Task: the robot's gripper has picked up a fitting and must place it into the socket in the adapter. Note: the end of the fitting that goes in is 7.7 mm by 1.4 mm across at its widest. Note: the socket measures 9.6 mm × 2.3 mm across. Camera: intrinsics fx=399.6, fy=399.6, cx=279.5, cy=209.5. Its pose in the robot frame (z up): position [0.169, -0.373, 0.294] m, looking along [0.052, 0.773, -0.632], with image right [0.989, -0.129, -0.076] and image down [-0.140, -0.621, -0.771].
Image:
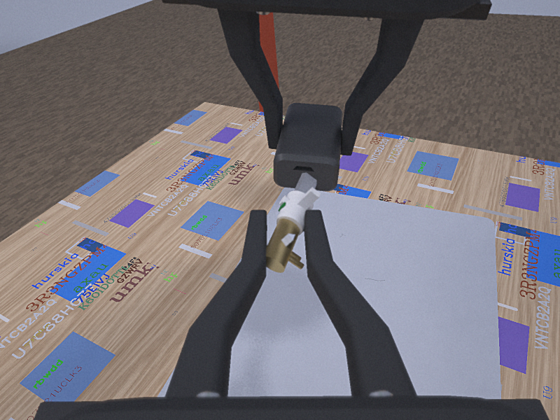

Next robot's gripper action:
Swing the fitting's rear end 10° right, pivoting on its tip. Roll it 32° counterclockwise, as seen from its rear end. Move the fitting 0.34 cm left. Then push it straight in.
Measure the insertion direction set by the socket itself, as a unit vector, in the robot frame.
[0.27, 0.96, 0.04]
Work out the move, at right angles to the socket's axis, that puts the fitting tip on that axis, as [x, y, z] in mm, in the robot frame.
[-3.3, 0.9, 0.2]
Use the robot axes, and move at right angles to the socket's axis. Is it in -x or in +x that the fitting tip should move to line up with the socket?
-x
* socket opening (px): (303, 168)
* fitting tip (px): (310, 177)
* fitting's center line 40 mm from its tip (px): (281, 244)
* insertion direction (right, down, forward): [0.14, -0.67, 0.73]
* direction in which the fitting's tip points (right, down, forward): [0.31, -0.64, 0.71]
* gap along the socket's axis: 0.56 cm
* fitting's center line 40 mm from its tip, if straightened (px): (300, 247)
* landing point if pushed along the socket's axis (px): (311, 169)
